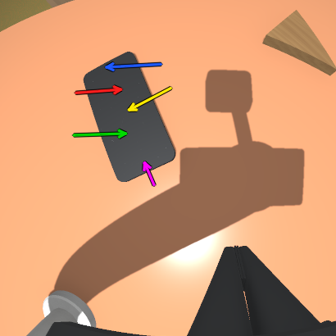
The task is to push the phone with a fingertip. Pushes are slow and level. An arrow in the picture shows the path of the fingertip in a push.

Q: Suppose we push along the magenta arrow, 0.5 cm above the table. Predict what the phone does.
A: It slides along with almost no turn.
